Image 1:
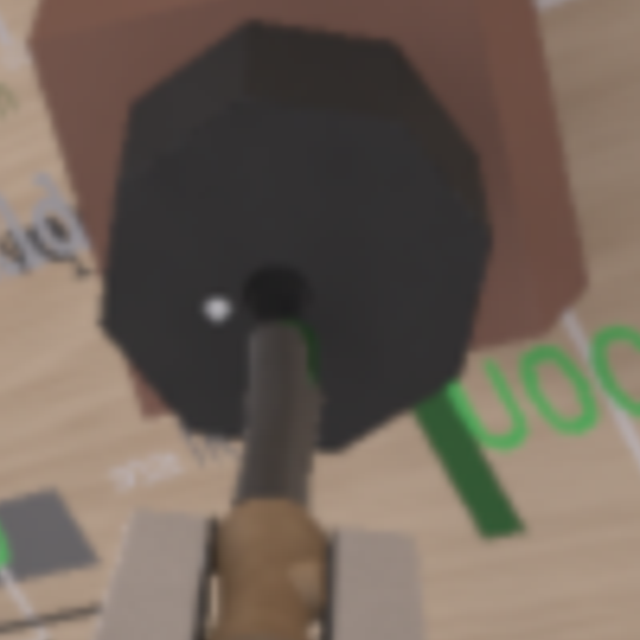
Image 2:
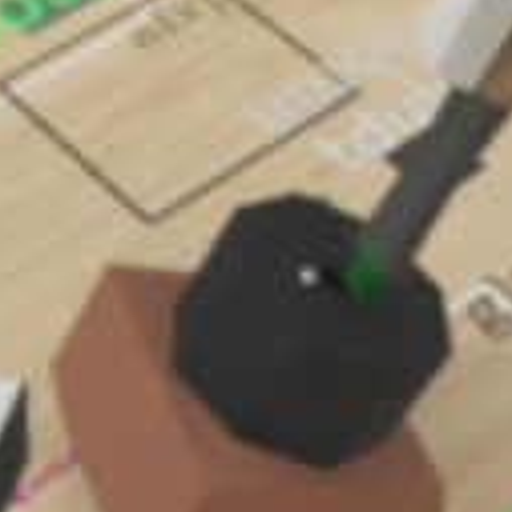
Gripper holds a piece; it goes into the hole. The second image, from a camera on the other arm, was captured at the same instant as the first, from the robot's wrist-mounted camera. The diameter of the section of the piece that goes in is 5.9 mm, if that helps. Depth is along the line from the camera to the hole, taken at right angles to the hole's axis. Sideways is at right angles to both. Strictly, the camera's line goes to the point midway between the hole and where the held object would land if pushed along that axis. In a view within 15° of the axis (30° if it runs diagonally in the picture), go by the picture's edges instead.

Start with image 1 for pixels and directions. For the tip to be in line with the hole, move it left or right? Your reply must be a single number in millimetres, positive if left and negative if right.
1.3

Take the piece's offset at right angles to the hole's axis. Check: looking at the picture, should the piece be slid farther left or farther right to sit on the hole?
Farther left

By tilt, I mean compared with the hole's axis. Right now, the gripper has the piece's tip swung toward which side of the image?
Right

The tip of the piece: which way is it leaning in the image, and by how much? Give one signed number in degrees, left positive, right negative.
-2°

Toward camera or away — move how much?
4.2 mm toward the camera.

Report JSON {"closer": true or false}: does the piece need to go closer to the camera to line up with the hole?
{"closer": true}
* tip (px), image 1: x=288, y=345
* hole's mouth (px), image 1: x=276, y=294
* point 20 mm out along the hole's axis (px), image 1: x=274, y=388
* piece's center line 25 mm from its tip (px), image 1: x=277, y=465
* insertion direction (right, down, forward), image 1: [0.03, -0.50, 0.86]
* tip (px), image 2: x=360, y=286
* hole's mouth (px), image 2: x=338, y=280
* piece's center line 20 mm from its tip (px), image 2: x=423, y=188
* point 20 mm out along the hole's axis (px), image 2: x=404, y=186
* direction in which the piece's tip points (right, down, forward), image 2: [-0.45, 0.69, 0.57]
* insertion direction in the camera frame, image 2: [-0.48, 0.67, 0.56]
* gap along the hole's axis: 3.0 mm
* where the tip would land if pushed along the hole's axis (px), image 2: x=350, y=300
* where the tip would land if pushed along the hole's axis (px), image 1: x=288, y=331

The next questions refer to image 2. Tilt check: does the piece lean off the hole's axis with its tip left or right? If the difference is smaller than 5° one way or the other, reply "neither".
neither

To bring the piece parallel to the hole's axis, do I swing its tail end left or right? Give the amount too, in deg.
2° right
